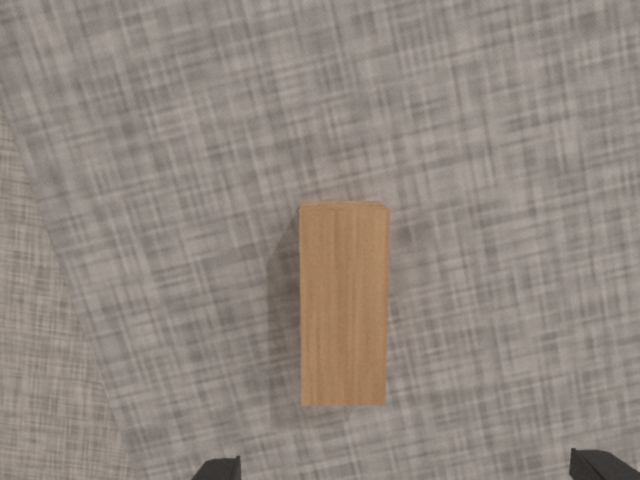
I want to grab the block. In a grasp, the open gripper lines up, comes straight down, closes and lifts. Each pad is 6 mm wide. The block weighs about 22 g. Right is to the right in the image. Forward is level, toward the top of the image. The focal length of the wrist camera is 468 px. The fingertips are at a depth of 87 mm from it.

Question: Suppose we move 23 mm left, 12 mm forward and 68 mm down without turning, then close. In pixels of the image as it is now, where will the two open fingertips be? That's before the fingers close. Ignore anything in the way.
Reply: (201, 293) and (390, 289)

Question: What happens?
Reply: It's held firmly, and lifts cleanly.
